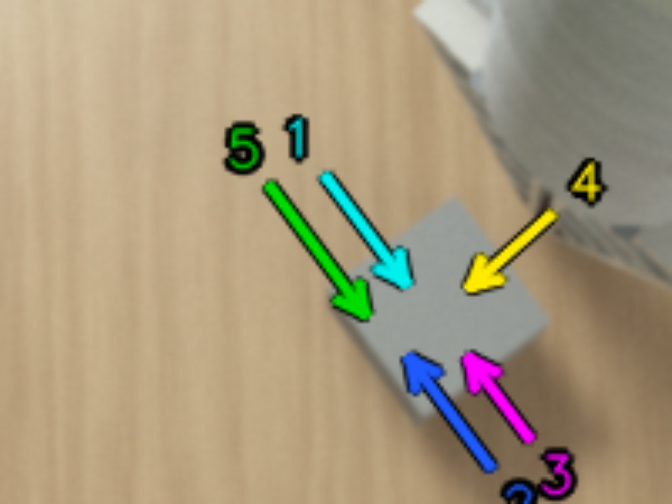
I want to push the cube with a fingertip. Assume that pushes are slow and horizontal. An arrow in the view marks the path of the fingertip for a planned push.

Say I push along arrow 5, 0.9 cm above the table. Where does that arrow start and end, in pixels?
From [270, 186] to [364, 313]

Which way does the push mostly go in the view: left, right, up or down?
down

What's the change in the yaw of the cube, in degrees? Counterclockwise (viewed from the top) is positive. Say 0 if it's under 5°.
22
